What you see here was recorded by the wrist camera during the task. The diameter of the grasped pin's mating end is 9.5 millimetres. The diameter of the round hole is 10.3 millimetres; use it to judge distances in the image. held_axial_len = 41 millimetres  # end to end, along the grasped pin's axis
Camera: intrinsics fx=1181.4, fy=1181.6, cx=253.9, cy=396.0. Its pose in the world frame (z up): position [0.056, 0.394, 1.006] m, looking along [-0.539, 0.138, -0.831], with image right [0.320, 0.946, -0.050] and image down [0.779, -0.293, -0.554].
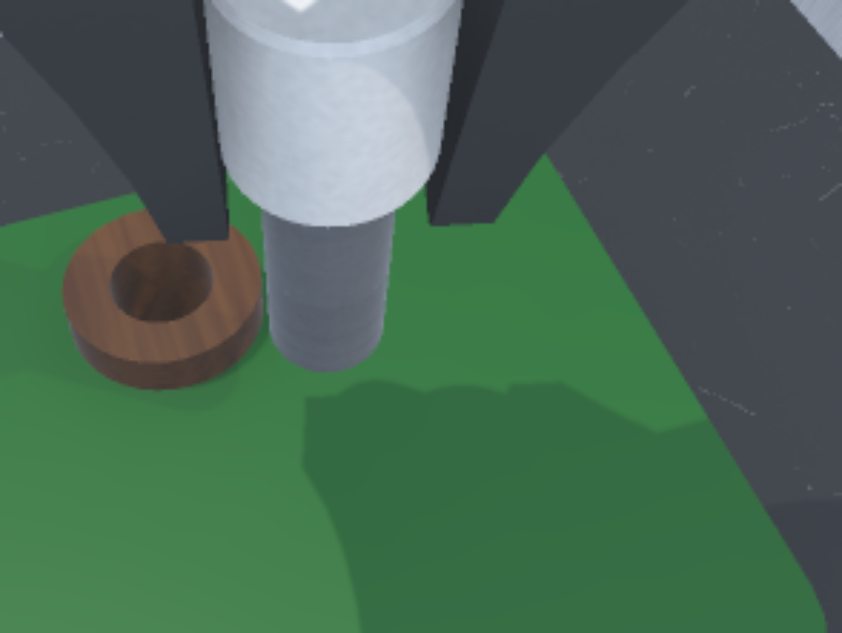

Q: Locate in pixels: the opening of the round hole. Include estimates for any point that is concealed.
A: [161, 281]
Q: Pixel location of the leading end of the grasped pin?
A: [326, 327]
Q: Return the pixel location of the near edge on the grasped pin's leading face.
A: [331, 367]
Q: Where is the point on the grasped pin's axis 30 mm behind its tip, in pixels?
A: [330, 89]
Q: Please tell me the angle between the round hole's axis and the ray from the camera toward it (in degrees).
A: 40 deg
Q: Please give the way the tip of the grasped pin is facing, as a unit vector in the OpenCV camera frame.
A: [0.04, 0.44, 0.90]
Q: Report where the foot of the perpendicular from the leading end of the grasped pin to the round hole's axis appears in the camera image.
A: [148, 209]
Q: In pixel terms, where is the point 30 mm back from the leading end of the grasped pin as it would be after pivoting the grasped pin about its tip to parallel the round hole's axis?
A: [326, 41]
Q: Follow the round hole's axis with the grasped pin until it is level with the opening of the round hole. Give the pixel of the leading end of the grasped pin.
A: [326, 395]
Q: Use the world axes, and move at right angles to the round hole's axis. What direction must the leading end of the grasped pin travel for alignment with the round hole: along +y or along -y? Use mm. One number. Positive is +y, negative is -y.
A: -10.4
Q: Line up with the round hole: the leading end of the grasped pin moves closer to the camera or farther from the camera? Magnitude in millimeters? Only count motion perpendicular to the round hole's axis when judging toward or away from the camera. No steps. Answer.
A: Farther, 15.4 mm
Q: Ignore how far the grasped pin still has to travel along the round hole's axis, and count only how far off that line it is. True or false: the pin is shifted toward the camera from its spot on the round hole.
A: True
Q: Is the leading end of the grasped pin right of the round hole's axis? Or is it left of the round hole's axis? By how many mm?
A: Right, 14.5 mm
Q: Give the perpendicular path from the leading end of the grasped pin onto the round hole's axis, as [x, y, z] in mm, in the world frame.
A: [-18.4, -10.4, 0.0]
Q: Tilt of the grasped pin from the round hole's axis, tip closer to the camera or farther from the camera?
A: Farther
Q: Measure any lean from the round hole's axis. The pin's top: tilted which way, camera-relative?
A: Toward the camera.
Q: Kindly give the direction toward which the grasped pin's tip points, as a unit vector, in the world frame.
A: [-0.13, 0.04, -0.99]
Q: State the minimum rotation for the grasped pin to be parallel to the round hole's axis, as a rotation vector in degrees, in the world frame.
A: [-2, -8, 0]
